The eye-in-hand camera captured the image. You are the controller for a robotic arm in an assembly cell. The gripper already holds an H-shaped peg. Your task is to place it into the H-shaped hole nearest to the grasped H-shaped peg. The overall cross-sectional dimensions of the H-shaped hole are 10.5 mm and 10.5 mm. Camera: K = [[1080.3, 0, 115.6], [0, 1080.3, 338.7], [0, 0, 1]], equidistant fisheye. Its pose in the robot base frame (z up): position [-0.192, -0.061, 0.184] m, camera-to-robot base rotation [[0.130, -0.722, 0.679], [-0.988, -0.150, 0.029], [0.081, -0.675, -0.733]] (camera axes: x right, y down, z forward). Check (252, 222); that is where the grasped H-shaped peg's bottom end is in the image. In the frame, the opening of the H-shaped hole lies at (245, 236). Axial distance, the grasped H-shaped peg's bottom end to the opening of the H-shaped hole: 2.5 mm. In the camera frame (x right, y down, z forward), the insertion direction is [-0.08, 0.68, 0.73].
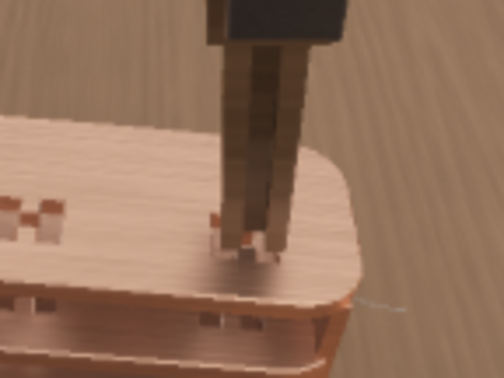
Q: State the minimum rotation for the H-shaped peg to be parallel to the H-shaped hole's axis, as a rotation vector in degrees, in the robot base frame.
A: [6, 19, 0]
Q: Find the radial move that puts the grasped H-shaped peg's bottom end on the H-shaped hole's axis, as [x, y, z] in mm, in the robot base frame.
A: [-0.8, 0.7, 0.0]
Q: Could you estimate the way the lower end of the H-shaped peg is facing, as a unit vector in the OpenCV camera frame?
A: [0.07, 0.41, 0.91]
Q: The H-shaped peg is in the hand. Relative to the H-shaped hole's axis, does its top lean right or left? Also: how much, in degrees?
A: left, 4 degrees
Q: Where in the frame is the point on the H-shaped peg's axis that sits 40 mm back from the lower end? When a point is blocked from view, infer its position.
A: (262, 63)
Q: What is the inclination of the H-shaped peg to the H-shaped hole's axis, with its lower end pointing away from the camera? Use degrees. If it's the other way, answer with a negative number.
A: 20
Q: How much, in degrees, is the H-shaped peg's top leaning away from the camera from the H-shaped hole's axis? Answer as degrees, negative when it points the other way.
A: -20
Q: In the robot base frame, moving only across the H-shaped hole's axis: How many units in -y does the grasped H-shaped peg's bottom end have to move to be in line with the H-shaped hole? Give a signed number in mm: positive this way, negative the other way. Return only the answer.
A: -0.7
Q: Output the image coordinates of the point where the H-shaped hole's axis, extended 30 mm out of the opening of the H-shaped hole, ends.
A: (279, 80)
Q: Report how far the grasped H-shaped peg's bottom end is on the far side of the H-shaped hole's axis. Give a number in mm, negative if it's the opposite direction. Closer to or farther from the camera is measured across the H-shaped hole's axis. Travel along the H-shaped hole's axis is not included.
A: 0.8
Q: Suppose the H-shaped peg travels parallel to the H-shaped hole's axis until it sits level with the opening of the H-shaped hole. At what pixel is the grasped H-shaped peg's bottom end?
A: (249, 234)
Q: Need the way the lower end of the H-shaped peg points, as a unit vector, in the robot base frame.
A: [0.33, -0.11, -0.94]
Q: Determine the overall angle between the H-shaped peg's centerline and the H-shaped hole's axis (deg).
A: 20 degrees
